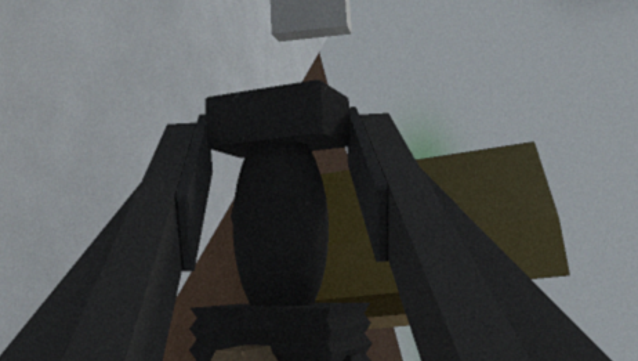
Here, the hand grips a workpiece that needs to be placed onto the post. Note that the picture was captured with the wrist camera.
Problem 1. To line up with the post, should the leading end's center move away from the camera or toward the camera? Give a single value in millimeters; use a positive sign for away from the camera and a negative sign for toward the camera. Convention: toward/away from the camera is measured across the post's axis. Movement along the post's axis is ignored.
2.7

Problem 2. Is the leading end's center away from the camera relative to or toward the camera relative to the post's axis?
Toward

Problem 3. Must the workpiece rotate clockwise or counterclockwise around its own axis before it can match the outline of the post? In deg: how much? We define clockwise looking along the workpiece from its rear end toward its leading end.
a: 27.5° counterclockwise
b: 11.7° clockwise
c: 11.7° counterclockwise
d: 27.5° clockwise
b

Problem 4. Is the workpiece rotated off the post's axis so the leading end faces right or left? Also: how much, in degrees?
Right, 0.8°

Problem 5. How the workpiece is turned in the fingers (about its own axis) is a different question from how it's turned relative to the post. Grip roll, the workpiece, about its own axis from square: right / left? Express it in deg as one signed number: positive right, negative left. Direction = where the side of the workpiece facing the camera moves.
-25.9

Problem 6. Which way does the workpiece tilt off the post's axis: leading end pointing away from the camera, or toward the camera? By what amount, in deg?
Away, 3.9°

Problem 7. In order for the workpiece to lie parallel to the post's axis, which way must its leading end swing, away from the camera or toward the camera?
Toward
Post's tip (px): [311, 34]
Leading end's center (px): [277, 97]
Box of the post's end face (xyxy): [271, 25, 351, 41]
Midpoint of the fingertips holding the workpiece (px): [278, 139]
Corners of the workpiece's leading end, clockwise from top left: [202, 96], [319, 78], [350, 97], [241, 113]
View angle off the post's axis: 73.5°
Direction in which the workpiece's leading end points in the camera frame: [-0.02, -0.95, 0.31]

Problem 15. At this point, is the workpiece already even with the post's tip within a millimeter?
No
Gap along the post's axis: 12.1 mm
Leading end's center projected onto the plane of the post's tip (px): [274, 31]
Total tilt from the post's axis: 3.9°
